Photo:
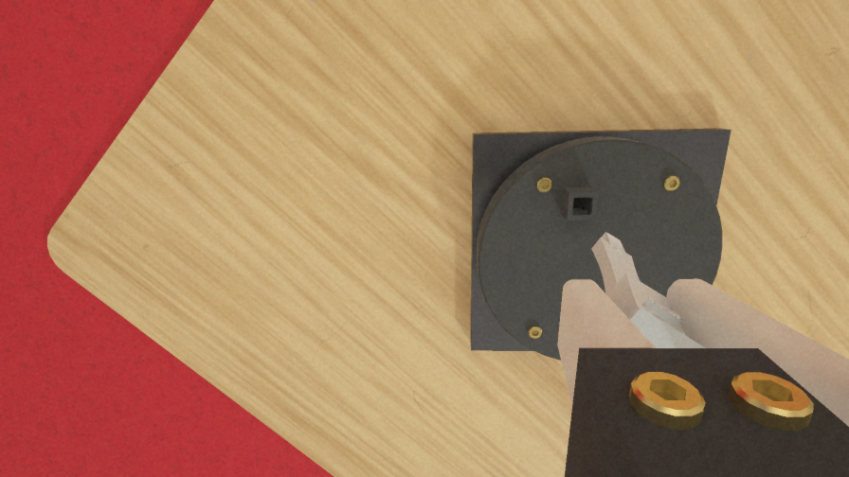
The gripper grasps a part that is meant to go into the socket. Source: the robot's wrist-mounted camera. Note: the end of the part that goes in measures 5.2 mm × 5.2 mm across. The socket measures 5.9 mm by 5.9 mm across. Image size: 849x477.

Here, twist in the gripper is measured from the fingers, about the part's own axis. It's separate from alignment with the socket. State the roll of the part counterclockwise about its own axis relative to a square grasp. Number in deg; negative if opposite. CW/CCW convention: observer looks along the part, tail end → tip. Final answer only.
-30
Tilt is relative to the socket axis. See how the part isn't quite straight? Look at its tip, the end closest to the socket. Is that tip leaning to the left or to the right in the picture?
Right
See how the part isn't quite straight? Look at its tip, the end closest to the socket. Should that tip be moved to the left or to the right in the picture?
Left
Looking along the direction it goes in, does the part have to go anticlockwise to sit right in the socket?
Yes
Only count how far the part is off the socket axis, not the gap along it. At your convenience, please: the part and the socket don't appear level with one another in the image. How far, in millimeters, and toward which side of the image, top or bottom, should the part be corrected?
Toward the top, 8.5 mm
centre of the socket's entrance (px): (582, 206)
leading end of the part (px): (607, 242)
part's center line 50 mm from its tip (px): (636, 319)
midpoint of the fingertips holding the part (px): (627, 314)
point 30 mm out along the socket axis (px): (616, 234)
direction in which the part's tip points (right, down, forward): [0.26, -0.31, 0.92]
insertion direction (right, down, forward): [0.05, -0.32, 0.95]
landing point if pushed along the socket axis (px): (595, 231)
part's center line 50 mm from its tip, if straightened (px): (694, 323)
